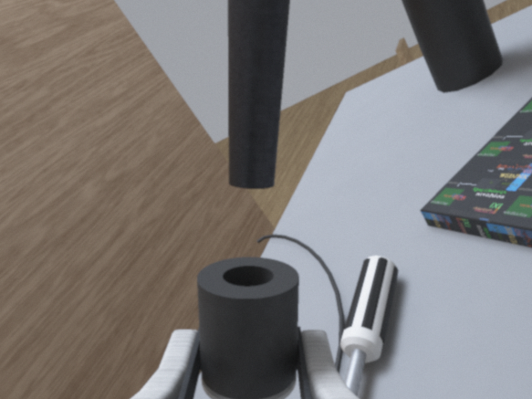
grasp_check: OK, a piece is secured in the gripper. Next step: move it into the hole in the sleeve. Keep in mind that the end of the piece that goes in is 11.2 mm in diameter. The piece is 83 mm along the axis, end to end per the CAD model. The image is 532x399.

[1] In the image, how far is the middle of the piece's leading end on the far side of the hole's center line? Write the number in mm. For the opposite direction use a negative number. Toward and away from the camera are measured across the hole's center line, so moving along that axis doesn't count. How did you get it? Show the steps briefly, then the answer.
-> Leading end at (251, 184), hole at (248, 275)
Gap along the axis ≈ 27.0 mm
Pushed straight in, it lands at (252, 309)
Its miss has a component of 33.5 px nearer to the camera
Scale that way ≈ 1.9 px/mm
Offset = 33.5 / 1.9 = 17.6 mm
Final answer: -17.6
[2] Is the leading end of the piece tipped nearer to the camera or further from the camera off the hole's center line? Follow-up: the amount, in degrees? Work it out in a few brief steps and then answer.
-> If it were straight, the piece would be seen about 78° from end-on
It's seen about 78° from end-on
Its rear end leans 78 - 78 = 0°
Final answer: 0°
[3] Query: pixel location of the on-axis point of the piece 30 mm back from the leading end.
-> (258, 17)
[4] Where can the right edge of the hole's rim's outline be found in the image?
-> (273, 275)
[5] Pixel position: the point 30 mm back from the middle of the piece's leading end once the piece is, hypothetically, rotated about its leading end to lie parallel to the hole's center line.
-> (250, 17)
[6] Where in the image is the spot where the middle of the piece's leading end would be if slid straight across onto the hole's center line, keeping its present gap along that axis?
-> (247, 169)
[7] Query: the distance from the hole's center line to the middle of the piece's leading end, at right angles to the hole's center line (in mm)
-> 17.6 mm
